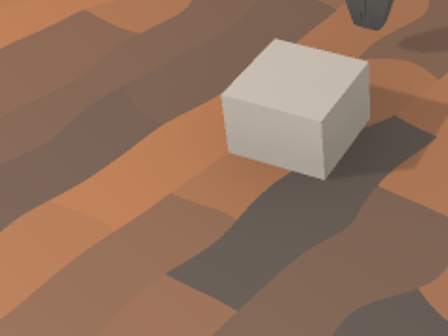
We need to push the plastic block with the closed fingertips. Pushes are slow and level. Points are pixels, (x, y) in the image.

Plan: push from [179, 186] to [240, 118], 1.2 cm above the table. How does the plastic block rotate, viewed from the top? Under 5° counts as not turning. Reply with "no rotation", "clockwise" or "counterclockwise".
clockwise
